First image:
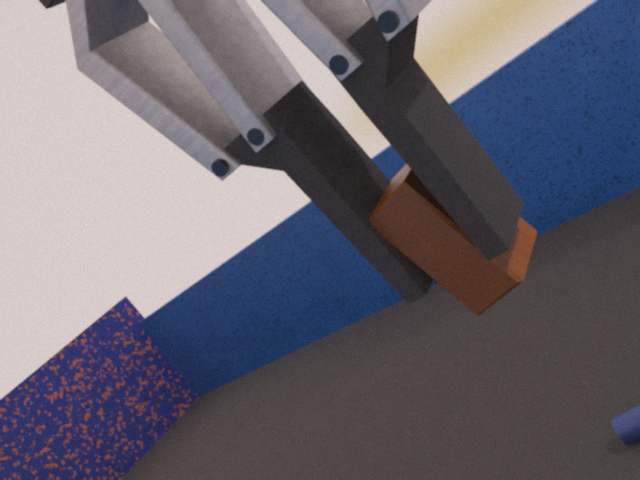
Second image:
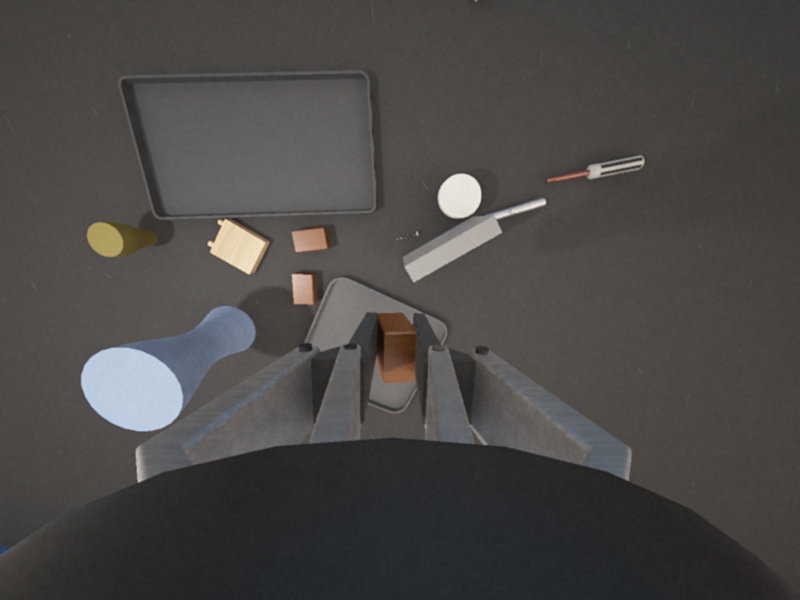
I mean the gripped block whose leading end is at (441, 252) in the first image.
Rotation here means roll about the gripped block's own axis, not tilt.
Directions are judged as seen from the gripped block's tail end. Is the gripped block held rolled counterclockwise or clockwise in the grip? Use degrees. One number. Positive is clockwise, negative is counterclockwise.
11
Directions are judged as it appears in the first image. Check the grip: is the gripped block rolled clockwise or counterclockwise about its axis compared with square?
Counterclockwise
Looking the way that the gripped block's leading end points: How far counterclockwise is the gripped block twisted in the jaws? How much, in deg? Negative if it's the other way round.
-11
